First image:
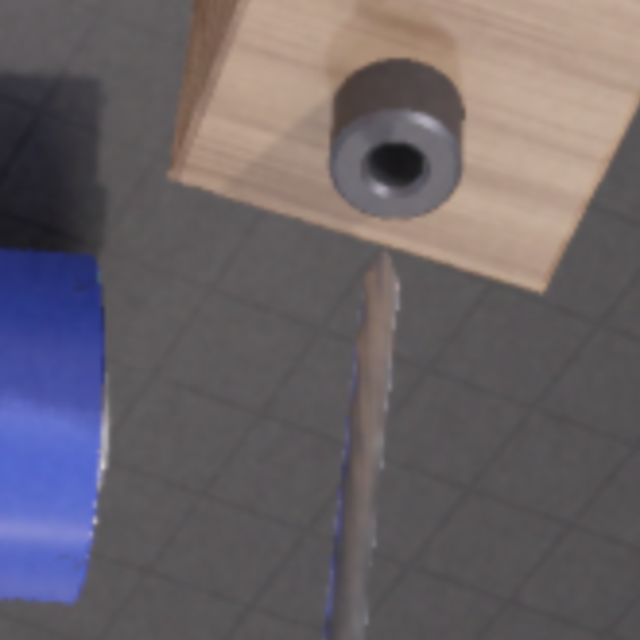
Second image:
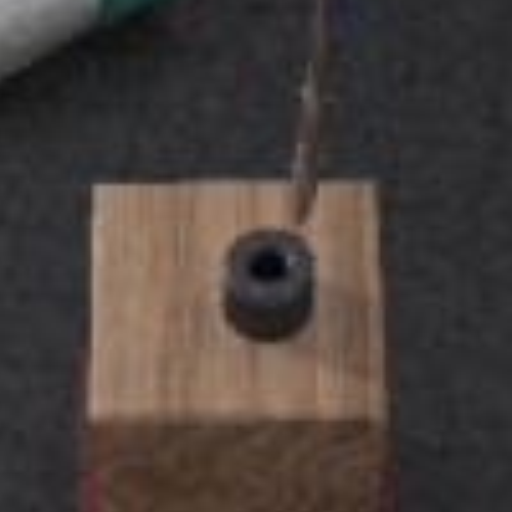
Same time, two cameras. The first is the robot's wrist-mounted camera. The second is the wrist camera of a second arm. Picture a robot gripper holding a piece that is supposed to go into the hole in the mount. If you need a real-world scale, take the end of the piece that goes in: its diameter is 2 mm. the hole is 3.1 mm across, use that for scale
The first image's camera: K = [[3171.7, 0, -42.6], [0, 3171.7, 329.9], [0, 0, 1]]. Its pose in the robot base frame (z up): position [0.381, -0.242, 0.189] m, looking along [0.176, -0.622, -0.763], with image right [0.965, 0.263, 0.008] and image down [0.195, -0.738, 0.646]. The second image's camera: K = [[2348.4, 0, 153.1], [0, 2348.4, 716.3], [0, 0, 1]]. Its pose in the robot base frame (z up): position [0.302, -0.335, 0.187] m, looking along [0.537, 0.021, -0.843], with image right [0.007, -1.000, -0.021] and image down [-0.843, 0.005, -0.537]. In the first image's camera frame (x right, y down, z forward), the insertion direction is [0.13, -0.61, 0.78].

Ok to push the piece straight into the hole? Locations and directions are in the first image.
No. Tilt the piece's rear end 2° to the right and 2° nearer to the camera, pivoting on its tip. Move the piece 2 mm nearer to the camera. Then guide it straight in.
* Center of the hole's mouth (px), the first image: (395, 169)
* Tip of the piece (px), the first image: (384, 252)
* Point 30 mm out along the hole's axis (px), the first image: (379, 518)
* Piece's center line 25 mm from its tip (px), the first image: (351, 563)
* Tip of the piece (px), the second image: (299, 224)
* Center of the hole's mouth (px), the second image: (269, 263)
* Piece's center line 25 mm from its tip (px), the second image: (330, 14)
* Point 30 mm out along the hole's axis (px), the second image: (279, 10)
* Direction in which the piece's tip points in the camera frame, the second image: [-0.03, 0.39, 0.92]
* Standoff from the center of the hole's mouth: 5 mm
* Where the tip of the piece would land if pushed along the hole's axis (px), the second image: (297, 260)
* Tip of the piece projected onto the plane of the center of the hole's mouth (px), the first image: (386, 202)
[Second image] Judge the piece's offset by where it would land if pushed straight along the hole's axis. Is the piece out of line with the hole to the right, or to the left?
right
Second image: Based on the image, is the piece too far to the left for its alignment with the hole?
No
